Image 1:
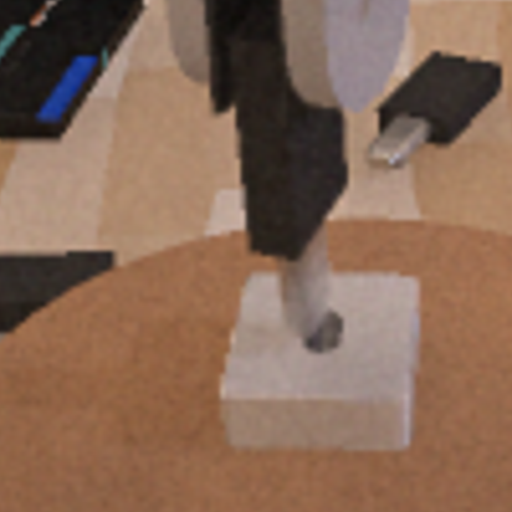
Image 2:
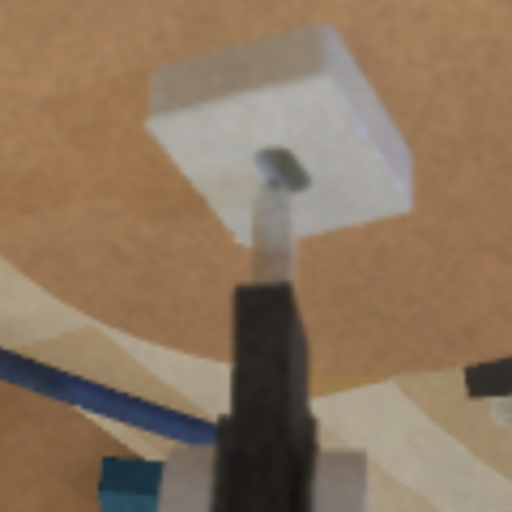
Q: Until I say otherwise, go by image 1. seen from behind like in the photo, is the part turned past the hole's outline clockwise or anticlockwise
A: clockwise
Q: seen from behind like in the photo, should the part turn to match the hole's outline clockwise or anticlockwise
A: anticlockwise
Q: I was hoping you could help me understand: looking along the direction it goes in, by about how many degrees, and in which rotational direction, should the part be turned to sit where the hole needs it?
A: 16.7° counterclockwise
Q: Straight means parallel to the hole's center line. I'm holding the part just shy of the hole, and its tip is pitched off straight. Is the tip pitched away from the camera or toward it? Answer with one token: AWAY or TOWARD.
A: AWAY
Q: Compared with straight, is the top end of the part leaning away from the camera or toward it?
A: Toward
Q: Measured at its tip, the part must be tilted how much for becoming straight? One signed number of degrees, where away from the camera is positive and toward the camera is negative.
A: -4.6°
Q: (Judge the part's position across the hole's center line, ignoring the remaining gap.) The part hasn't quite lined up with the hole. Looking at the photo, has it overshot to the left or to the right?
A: It has overshot to the left.
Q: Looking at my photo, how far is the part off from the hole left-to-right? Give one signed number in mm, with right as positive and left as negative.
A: -1.3 mm
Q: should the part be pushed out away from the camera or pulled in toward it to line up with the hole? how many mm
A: pushed out away from the camera, 0.9 mm
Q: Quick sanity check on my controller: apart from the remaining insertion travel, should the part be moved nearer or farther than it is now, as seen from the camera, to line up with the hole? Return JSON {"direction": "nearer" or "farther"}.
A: {"direction": "farther"}
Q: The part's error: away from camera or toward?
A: Toward the camera.
